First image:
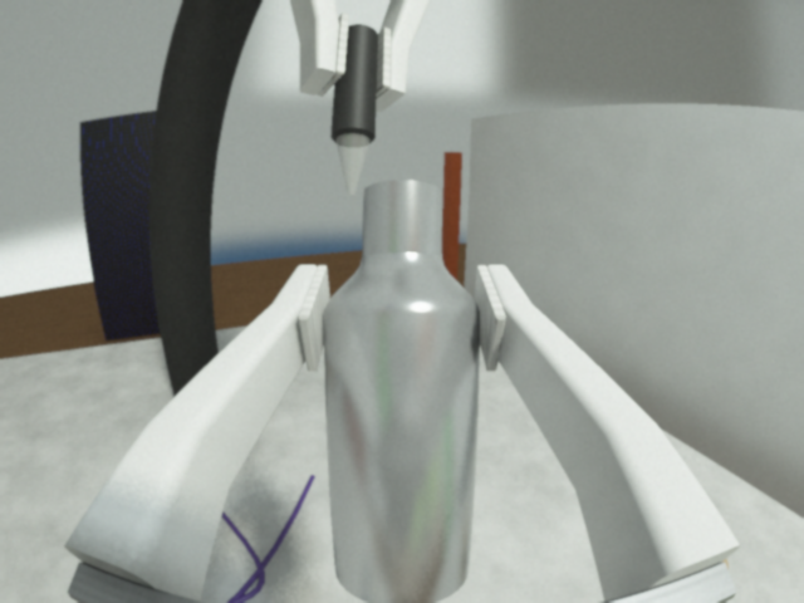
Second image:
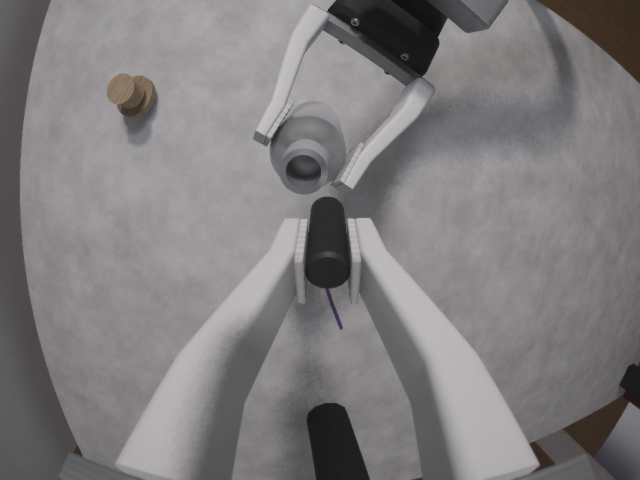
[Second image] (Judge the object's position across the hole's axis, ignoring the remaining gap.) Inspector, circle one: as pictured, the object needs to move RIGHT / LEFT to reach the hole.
Left

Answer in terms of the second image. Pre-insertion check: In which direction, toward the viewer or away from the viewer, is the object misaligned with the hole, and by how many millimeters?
Away from the viewer, 9 mm

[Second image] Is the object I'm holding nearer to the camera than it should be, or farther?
It's farther than it should be.

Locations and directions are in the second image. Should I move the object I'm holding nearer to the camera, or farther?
I should move it nearer.
